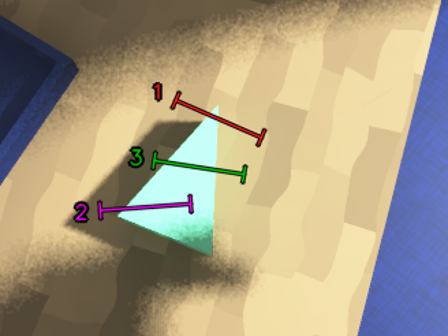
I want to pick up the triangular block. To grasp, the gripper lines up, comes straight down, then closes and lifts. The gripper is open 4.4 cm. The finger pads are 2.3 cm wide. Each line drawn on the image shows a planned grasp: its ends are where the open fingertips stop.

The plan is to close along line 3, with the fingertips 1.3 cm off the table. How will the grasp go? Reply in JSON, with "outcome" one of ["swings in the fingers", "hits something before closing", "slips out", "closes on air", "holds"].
{"outcome": "holds"}
